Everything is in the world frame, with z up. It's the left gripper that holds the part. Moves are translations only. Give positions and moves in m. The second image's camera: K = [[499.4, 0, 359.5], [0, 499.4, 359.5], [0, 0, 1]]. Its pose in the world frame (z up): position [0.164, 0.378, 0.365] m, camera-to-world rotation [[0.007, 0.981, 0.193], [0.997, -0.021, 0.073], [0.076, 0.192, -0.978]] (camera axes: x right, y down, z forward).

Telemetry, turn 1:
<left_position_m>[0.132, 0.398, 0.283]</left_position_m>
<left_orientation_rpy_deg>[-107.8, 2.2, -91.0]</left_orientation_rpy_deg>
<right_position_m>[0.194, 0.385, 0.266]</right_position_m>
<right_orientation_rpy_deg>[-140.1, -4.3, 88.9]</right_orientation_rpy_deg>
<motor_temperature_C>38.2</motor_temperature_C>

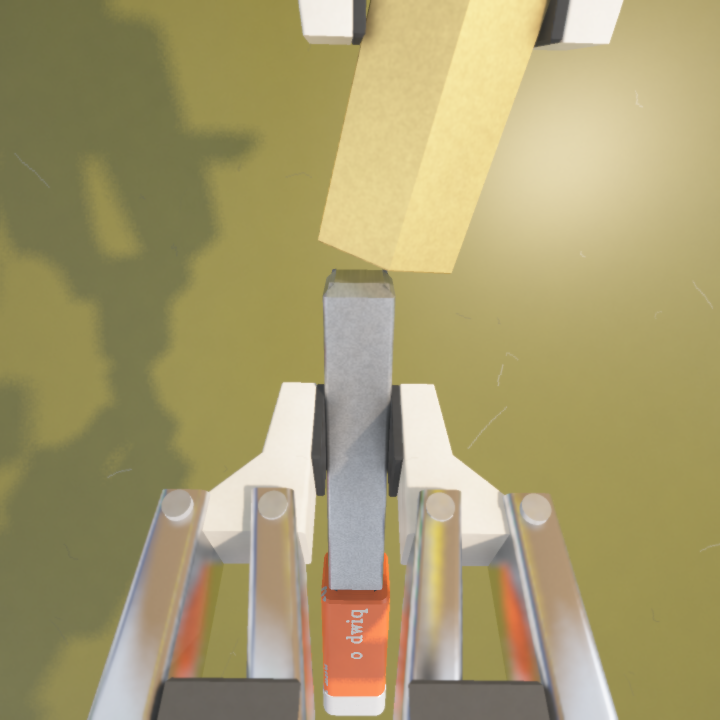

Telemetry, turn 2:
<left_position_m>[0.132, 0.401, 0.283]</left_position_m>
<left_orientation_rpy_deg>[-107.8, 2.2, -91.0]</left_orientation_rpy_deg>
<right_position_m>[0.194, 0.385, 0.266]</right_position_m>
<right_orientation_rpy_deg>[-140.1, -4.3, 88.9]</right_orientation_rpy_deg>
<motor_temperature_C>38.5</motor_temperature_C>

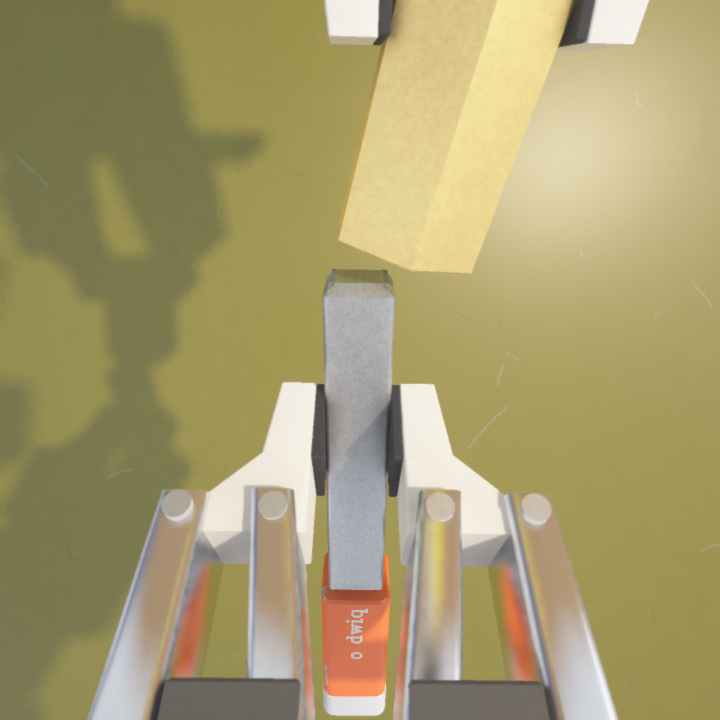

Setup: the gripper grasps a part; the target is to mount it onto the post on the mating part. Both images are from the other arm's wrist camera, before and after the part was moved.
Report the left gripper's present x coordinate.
0.132 m
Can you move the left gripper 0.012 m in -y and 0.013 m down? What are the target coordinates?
[0.132, 0.389, 0.270]
